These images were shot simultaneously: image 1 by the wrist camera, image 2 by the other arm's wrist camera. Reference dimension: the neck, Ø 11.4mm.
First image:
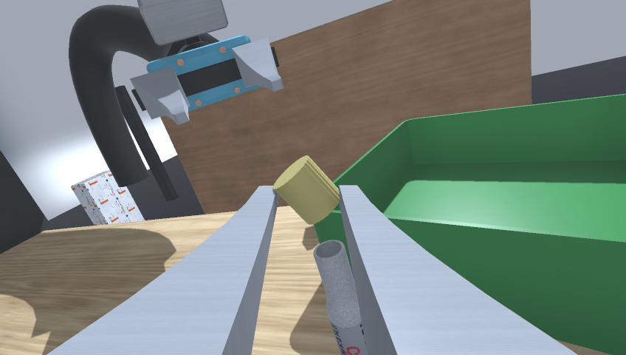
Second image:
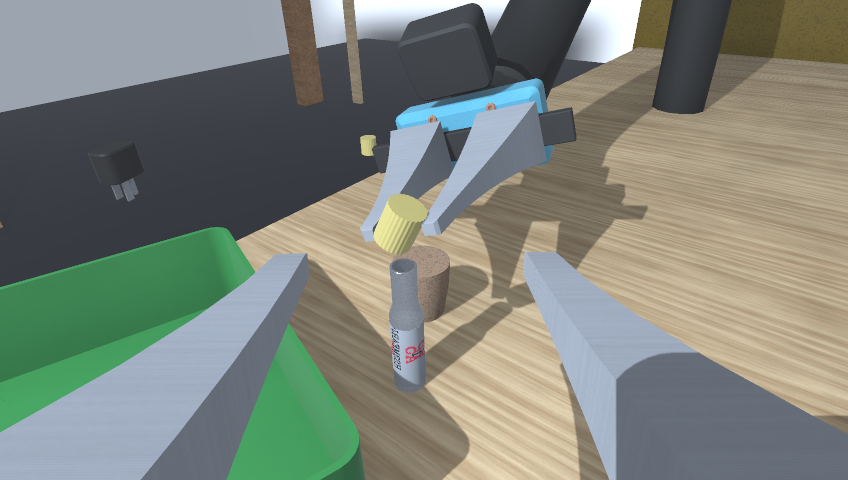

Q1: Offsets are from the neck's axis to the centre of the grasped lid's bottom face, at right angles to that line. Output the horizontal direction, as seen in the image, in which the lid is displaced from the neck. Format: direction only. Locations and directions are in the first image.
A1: right
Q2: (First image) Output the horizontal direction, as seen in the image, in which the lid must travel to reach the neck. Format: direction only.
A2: left
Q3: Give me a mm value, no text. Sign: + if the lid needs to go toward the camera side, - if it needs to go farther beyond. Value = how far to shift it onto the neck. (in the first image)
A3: 4
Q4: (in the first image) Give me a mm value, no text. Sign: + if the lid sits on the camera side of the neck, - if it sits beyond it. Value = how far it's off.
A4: -4
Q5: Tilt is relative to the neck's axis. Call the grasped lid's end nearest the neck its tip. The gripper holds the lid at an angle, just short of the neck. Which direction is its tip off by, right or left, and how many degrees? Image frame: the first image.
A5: Right, 25 degrees
